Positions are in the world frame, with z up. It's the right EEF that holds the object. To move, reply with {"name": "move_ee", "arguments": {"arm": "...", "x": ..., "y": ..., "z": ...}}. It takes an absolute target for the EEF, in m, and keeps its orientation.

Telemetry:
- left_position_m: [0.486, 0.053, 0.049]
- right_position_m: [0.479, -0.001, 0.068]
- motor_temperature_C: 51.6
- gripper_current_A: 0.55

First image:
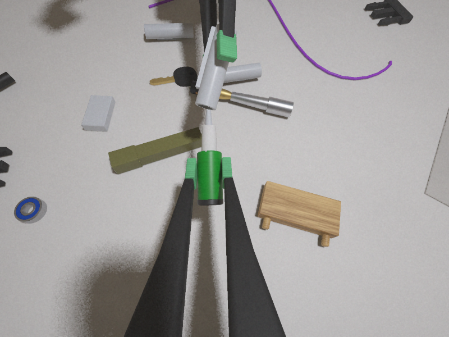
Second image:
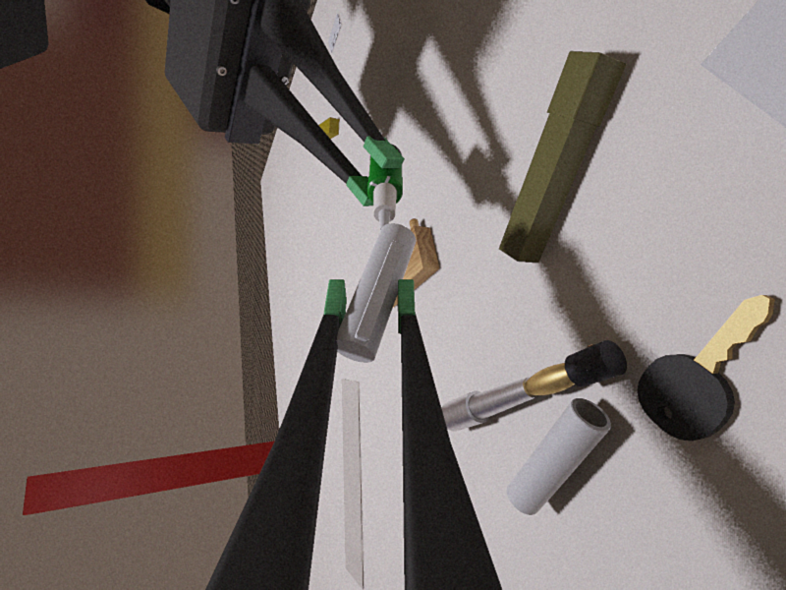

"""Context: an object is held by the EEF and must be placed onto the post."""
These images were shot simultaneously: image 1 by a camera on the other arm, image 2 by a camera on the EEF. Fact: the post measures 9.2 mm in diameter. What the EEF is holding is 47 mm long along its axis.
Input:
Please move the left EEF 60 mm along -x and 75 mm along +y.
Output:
{"name": "move_ee", "arguments": {"arm": "left", "x": 0.426, "y": 0.128, "z": 0.049}}
